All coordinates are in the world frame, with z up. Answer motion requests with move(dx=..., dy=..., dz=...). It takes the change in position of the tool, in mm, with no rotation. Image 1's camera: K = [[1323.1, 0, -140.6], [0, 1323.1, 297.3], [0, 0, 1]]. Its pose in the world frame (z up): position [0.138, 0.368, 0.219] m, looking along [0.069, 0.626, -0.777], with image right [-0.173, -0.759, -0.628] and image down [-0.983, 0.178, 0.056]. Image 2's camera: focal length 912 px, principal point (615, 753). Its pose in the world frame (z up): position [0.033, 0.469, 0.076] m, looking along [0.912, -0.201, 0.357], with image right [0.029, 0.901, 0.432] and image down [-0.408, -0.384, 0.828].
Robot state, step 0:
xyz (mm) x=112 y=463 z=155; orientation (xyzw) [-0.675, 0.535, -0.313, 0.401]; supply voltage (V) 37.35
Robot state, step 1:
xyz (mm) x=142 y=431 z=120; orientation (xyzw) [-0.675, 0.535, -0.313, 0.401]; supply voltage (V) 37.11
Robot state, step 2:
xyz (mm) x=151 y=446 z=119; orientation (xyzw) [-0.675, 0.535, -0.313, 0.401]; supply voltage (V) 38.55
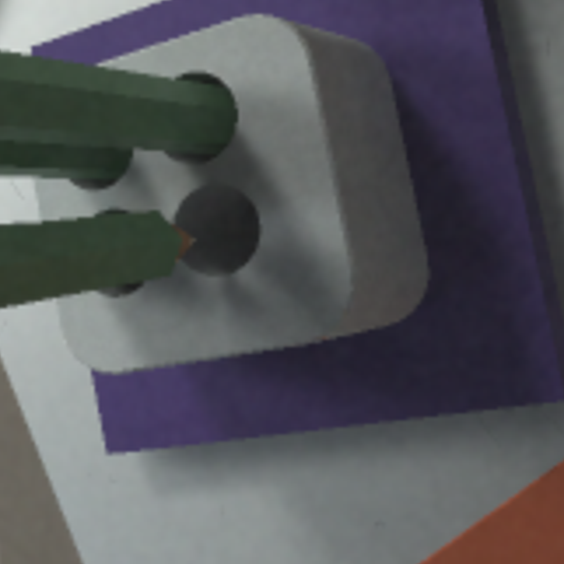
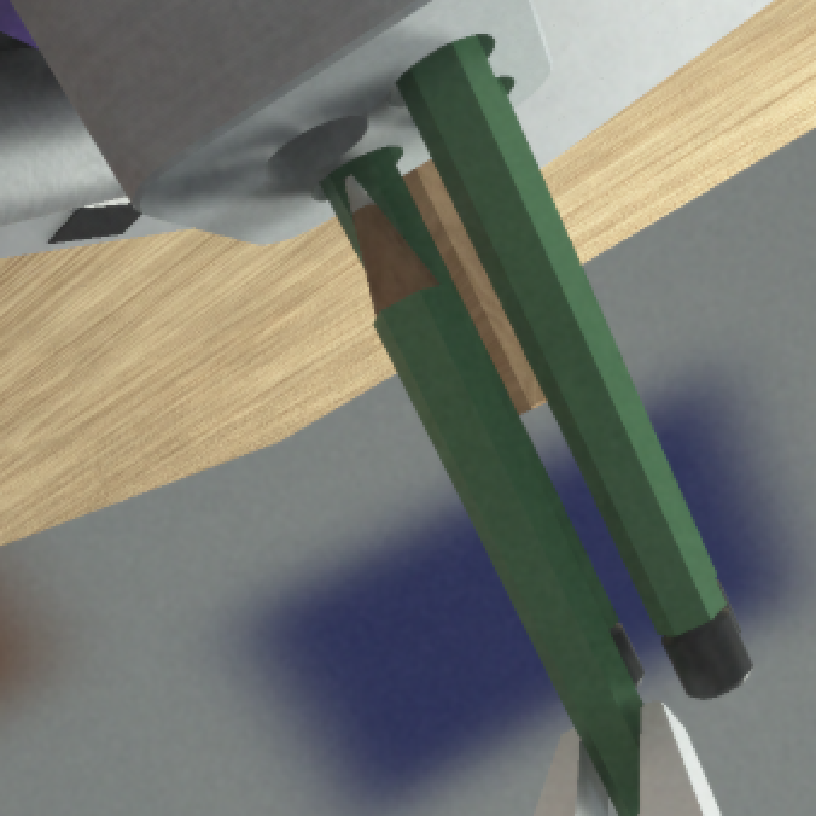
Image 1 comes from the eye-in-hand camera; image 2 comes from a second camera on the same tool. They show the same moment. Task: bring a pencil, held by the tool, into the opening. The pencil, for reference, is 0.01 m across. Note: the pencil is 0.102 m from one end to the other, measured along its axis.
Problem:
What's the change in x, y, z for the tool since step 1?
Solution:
x=9 y=15 z=-1
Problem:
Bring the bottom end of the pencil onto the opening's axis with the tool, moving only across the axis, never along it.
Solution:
move(dx=1, dy=-2, dz=0)
